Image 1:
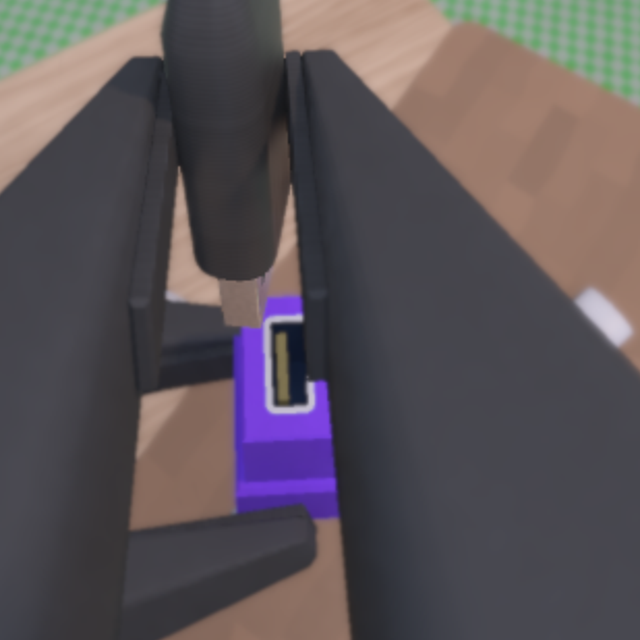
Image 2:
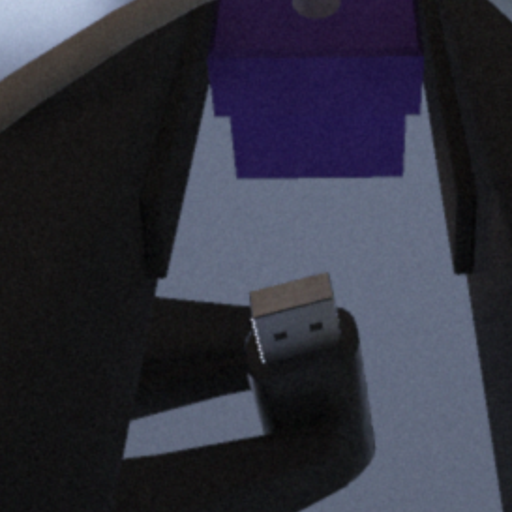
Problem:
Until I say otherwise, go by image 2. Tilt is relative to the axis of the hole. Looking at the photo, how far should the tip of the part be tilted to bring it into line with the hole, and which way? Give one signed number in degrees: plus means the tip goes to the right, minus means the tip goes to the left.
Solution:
5°
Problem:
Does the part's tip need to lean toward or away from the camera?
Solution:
It needs to lean toward the camera.
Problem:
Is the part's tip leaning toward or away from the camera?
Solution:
It's leaning away from the camera.
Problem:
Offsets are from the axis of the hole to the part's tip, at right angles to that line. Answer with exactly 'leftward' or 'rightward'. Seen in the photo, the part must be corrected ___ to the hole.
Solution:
rightward
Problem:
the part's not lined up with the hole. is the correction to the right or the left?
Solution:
to the right
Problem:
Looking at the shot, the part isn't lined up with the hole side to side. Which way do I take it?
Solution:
Right
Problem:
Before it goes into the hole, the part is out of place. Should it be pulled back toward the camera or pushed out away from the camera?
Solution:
Pushed out
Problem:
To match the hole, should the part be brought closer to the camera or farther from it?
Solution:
Farther
